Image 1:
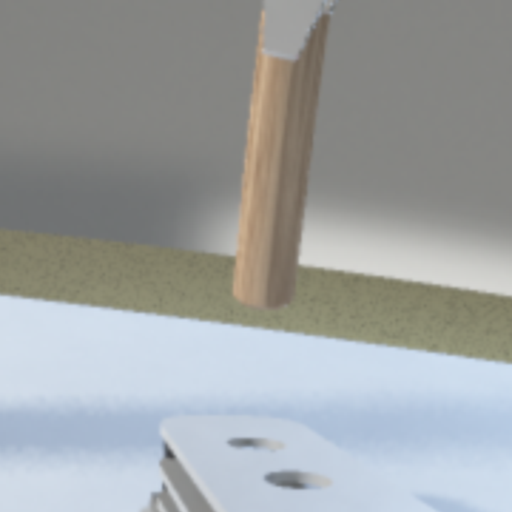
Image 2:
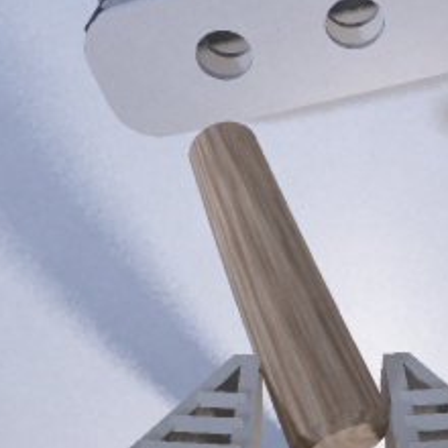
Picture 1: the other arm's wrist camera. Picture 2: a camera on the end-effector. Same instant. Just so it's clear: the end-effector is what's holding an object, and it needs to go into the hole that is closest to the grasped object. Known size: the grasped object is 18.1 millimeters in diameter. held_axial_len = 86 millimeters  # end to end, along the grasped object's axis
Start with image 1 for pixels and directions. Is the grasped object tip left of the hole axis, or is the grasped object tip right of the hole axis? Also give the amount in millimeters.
Left, 1 mm
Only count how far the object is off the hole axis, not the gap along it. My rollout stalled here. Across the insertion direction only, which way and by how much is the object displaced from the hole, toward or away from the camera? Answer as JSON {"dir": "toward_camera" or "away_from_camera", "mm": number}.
{"dir": "toward_camera", "mm": 4}
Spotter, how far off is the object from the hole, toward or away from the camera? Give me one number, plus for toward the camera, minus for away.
+4 mm
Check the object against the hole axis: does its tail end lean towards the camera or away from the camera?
Towards
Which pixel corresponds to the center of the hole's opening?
(256, 443)
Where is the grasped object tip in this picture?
(263, 301)
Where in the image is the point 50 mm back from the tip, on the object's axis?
(281, 133)
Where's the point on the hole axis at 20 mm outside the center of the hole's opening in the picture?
(260, 379)
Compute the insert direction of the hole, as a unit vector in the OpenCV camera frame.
[-0.09, 0.98, 0.15]
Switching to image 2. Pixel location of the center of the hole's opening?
(223, 55)
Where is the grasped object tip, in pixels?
(221, 146)
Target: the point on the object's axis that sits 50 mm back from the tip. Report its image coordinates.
(279, 291)
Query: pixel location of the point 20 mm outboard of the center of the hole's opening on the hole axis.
(216, 91)
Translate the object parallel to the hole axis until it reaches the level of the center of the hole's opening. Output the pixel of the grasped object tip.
(237, 58)
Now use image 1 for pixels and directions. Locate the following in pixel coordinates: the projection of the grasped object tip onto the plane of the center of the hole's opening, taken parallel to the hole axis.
(253, 446)
